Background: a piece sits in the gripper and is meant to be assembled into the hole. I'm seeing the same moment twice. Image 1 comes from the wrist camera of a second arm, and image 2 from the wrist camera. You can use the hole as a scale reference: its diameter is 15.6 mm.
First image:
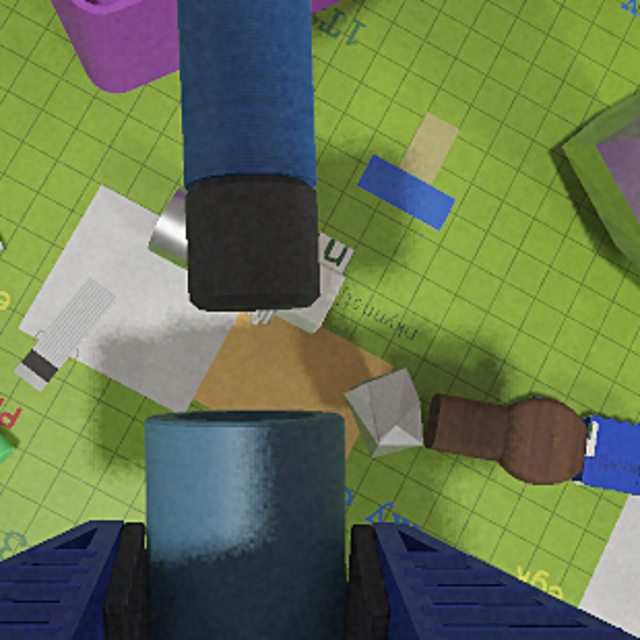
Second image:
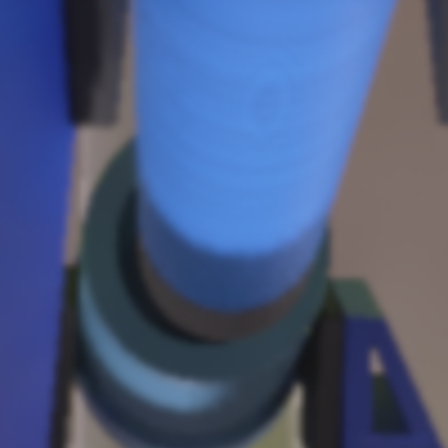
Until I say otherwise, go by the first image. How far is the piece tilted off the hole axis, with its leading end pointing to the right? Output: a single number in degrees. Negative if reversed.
+2
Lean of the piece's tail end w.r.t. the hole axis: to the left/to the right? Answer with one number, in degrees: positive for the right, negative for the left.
-2
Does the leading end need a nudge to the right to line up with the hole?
no
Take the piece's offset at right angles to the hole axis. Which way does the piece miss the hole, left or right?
right
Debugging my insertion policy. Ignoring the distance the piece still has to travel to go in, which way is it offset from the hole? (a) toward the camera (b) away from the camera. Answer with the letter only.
a
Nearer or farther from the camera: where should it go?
farther
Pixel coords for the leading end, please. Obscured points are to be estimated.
[255, 308]
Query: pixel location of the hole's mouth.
[245, 415]
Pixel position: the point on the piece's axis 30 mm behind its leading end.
[244, 20]
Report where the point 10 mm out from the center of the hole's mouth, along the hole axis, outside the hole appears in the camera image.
[244, 323]
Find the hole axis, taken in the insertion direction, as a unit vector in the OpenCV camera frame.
[0.01, 1.00, 0.03]
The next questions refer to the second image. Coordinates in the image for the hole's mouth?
[206, 242]
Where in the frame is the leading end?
[226, 244]
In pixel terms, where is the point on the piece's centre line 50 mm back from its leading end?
[252, 52]
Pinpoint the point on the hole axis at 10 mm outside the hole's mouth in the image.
[212, 214]
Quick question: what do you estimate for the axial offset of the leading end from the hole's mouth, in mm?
11.5 mm
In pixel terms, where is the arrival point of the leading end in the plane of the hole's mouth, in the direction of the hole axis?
[219, 274]
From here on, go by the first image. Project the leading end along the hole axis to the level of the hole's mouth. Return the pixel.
[256, 416]
